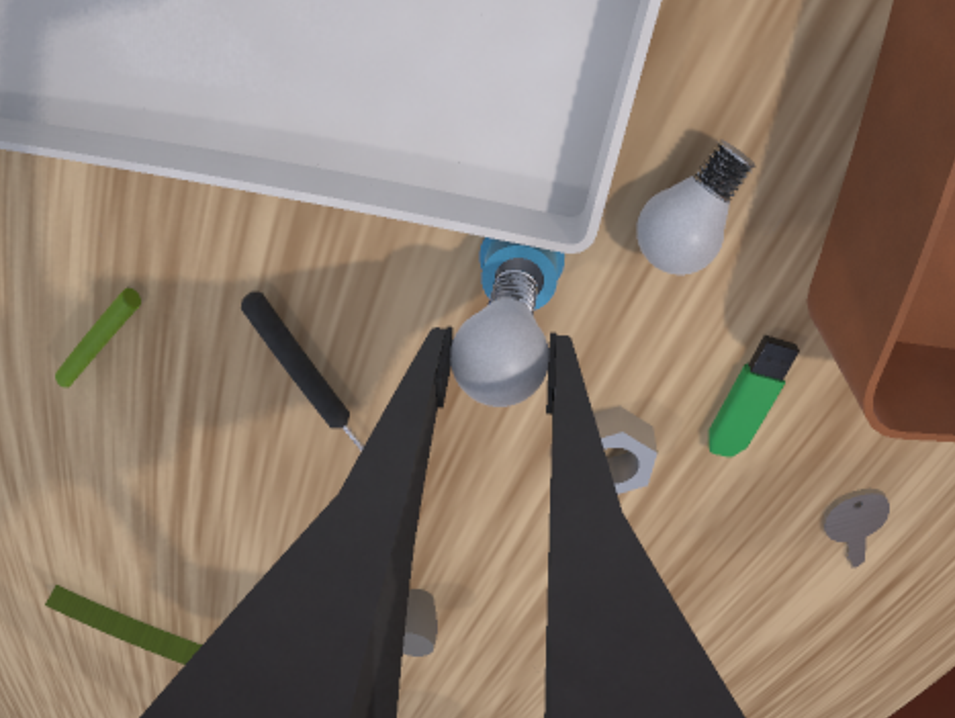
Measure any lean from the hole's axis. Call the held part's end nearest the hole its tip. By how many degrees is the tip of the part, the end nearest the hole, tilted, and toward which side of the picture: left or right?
4° to the right
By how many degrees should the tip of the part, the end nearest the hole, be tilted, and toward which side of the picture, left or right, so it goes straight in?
4° to the left
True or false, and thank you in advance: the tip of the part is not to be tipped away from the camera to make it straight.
False
